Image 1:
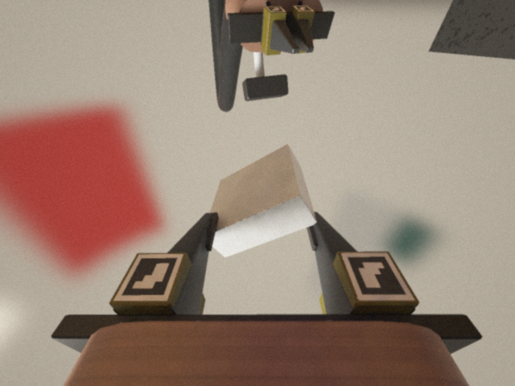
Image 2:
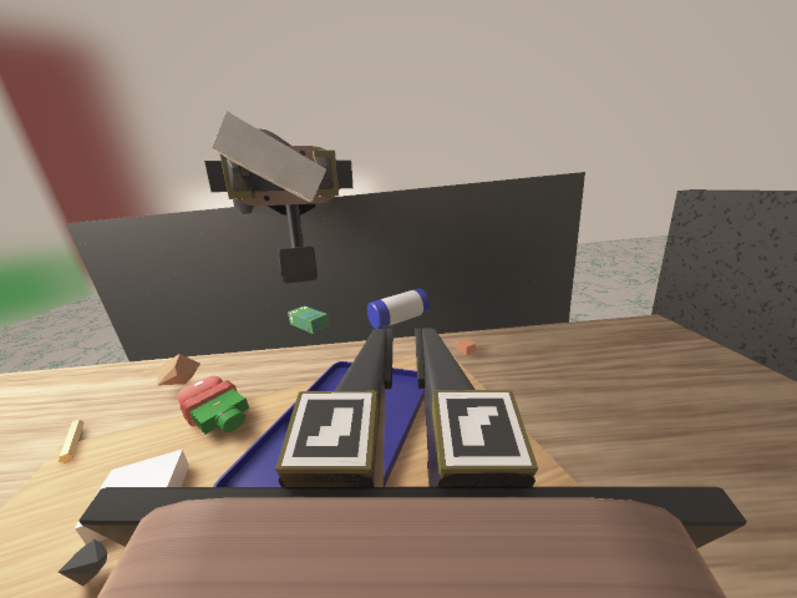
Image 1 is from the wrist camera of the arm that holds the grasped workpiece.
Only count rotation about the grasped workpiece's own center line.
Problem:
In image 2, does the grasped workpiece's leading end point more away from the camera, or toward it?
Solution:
toward
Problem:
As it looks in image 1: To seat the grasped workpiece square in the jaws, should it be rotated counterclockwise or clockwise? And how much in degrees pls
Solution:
clockwise, 30.6 deg
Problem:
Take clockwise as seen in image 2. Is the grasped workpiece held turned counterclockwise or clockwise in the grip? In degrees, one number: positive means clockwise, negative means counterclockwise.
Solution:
30.6
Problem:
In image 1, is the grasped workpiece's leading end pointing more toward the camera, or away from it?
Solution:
away
